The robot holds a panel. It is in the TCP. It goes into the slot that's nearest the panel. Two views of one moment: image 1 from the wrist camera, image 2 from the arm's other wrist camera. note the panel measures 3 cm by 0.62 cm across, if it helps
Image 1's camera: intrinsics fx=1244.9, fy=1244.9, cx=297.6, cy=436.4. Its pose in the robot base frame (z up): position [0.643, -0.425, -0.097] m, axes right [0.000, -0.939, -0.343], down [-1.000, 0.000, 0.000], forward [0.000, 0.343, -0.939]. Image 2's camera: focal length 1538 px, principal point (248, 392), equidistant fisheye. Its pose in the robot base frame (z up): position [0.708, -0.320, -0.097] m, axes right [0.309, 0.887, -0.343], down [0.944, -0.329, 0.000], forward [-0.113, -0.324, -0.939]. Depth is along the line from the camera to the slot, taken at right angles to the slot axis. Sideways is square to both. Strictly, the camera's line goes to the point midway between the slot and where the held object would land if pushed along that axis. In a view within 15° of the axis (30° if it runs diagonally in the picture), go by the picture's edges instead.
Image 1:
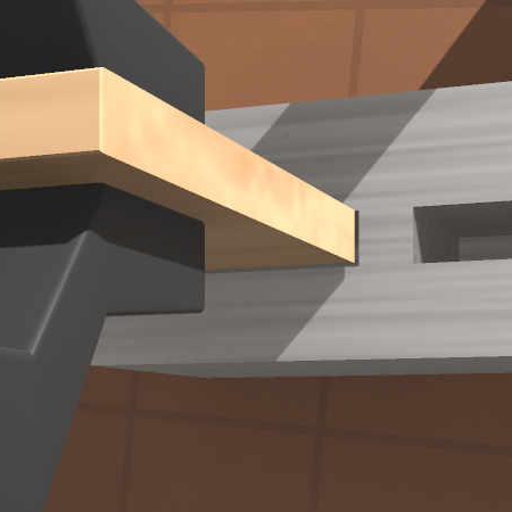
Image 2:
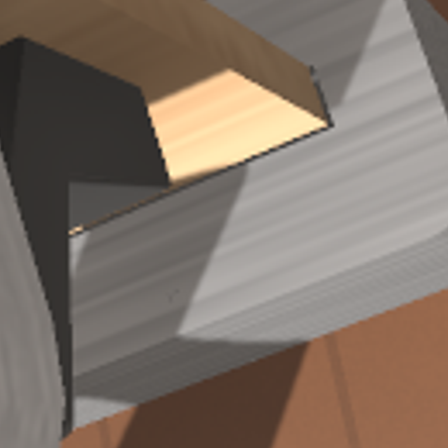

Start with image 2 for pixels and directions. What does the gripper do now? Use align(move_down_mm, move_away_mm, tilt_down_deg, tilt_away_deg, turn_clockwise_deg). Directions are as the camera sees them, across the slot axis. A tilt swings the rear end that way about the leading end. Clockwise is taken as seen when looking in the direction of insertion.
align(-0.1, 0.0, 0, 0, 0)
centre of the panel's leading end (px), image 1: (236, 243)
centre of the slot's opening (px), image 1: (239, 245)
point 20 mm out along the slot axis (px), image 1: (166, 218)
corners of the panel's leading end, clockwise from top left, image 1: (125, 225), (354, 210), (354, 263), (125, 274)
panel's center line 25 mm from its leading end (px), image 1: (140, 207)
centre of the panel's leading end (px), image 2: (181, 153)
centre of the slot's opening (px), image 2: (185, 154)
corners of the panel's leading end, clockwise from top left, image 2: (44, 182), (308, 66), (328, 124), (61, 238)
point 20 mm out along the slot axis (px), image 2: (98, 122)
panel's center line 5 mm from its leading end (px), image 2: (161, 146)
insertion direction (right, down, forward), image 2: [0.34, 0.00, 0.94]
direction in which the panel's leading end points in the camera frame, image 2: [0.34, 0.00, 0.94]
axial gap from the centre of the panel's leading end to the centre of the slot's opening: 1.0 mm
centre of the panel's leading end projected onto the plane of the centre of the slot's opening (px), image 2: (185, 155)
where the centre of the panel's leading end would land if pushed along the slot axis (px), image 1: (239, 244)
